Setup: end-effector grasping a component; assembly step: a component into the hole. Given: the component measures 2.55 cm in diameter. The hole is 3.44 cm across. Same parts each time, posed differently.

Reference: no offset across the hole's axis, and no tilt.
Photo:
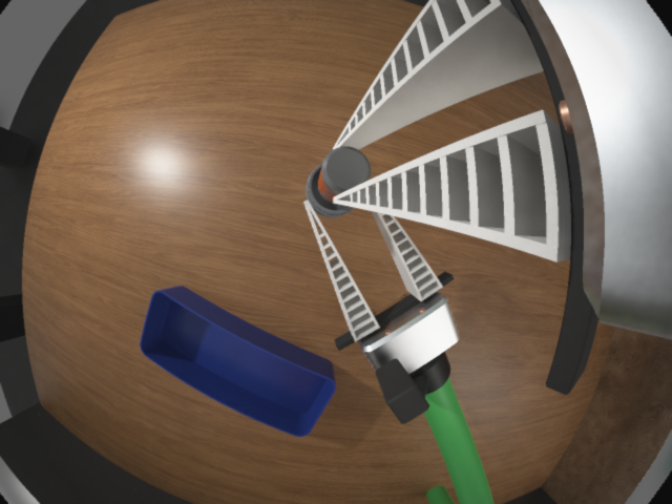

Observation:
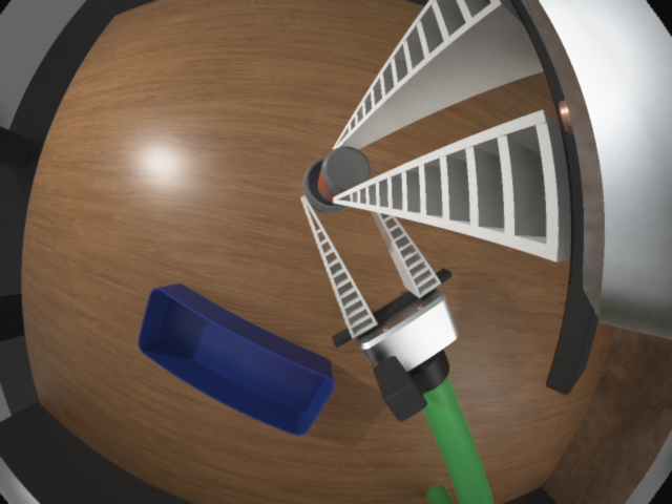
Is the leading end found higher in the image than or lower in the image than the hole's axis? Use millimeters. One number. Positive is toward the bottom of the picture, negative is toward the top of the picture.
3.2
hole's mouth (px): (332, 181)
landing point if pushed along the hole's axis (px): (336, 186)

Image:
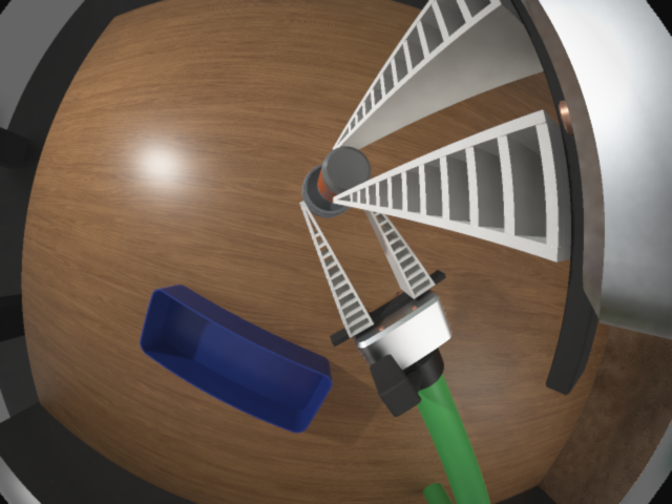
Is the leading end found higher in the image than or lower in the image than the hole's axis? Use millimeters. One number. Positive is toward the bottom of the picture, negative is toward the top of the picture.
0.4
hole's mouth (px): (330, 187)
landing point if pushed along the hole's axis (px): (334, 188)

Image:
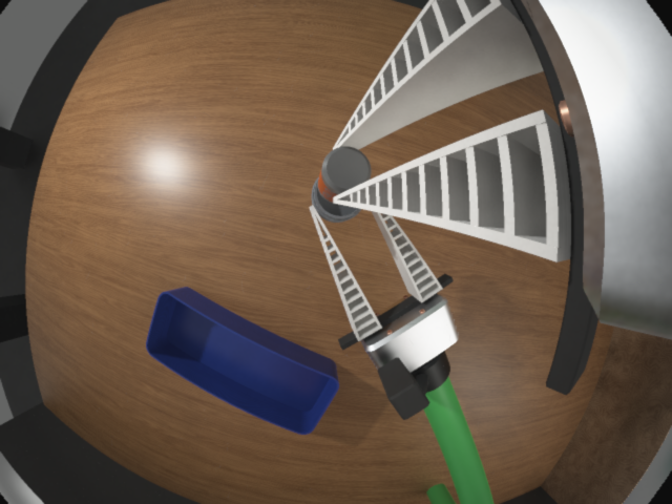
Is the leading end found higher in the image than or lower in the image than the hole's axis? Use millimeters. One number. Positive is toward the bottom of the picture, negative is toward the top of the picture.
-3.3
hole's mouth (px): (340, 192)
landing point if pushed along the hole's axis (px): (334, 188)

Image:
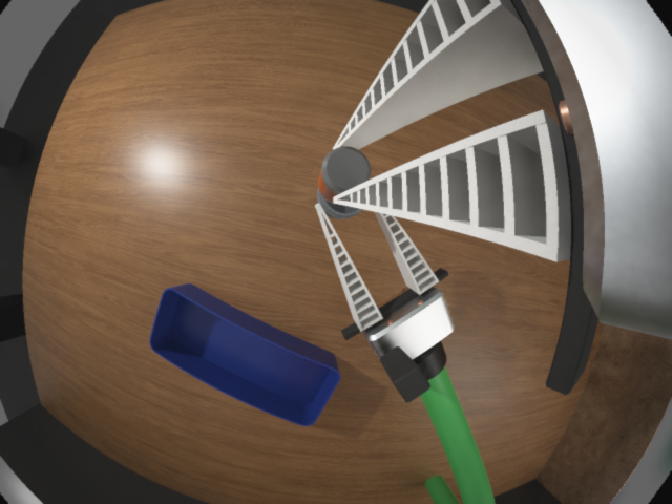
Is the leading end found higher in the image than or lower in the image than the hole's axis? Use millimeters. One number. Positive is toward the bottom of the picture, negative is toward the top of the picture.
-0.4
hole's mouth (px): (345, 191)
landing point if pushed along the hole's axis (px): (332, 190)

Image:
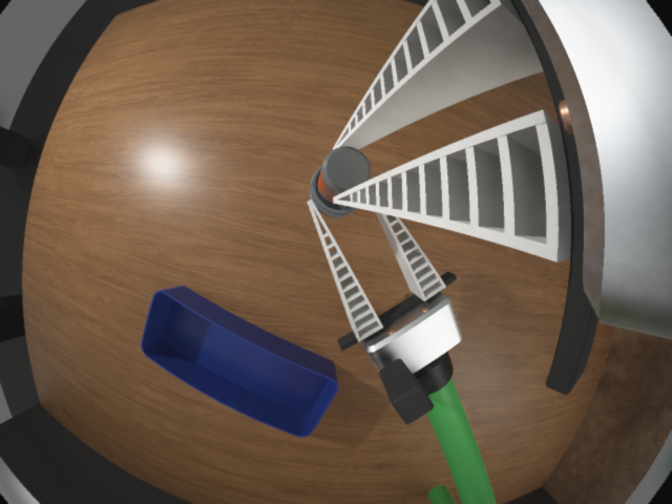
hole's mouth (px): (340, 185)
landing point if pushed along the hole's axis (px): (336, 185)

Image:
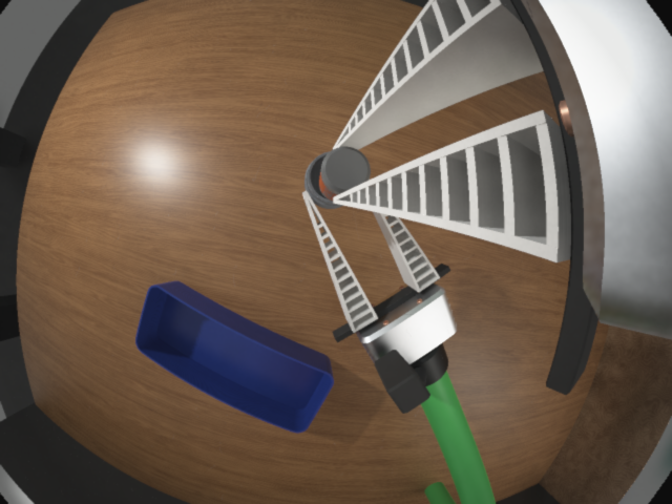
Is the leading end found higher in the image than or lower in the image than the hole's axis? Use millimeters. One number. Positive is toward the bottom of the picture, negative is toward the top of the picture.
6.3
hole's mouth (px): (334, 176)
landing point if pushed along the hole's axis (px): (336, 185)

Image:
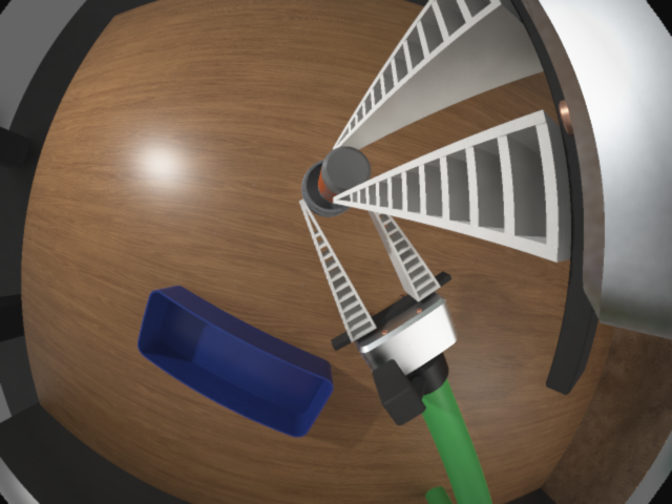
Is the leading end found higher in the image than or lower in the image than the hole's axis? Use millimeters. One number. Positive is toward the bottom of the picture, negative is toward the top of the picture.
0.7
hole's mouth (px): (331, 185)
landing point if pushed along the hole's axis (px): (336, 186)
